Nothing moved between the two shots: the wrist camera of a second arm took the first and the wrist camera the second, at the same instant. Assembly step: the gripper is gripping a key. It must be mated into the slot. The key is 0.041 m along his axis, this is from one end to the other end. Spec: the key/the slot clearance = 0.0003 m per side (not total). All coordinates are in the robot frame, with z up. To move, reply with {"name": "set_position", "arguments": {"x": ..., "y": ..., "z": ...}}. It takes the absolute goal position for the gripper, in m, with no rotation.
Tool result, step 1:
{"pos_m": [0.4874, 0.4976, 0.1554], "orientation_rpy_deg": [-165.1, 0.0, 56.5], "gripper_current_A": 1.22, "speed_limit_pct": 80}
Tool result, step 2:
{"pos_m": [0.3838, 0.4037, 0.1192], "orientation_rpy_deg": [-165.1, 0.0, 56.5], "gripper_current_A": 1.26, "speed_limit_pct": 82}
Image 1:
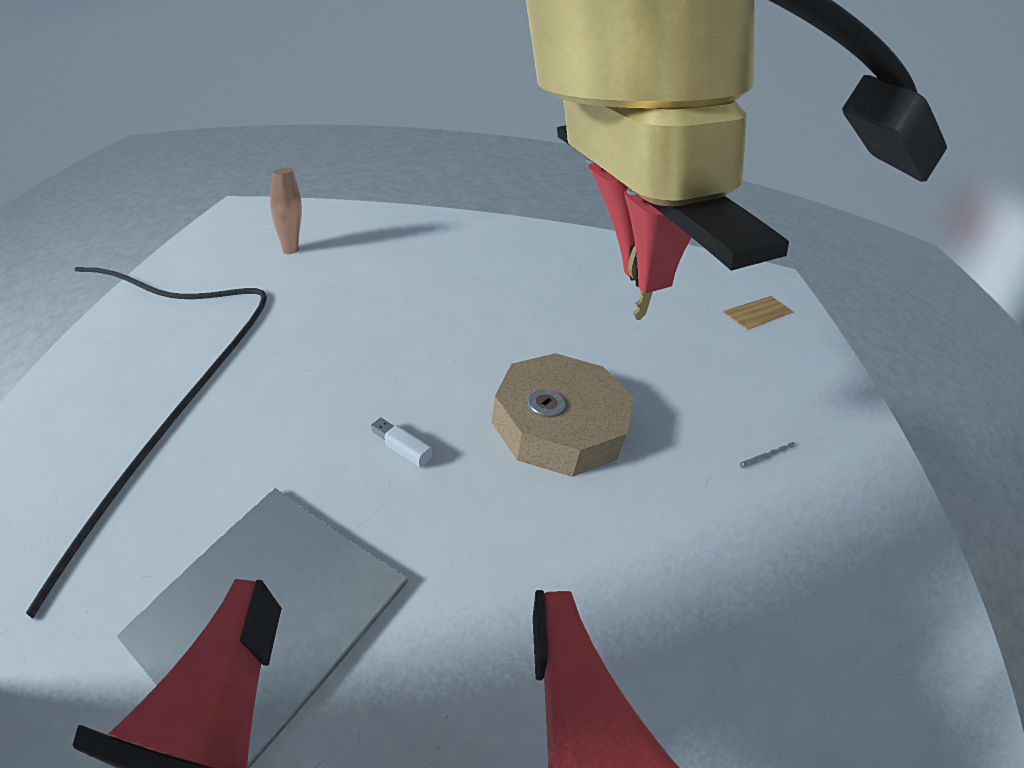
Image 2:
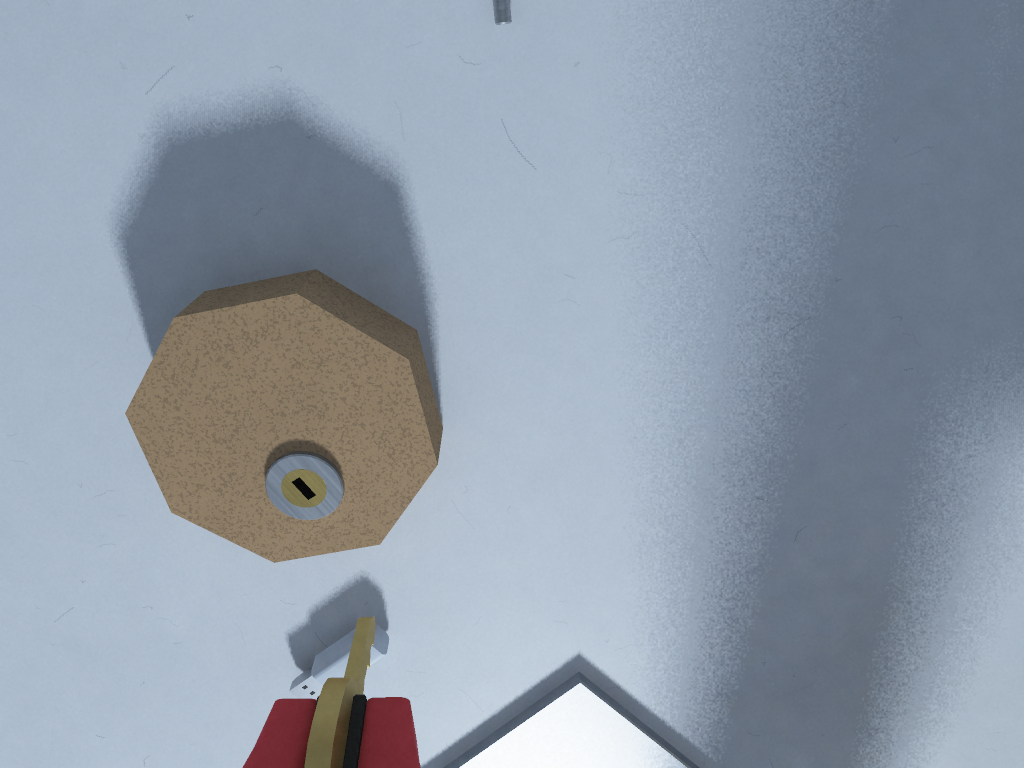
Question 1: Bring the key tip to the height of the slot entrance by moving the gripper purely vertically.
{"name": "set_position", "arguments": {"x": 0.3838, "y": 0.4037, "z": 0.0441}}
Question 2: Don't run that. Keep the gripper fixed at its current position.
{"name": "set_position", "arguments": {"x": 0.3838, "y": 0.4037, "z": 0.1192}}
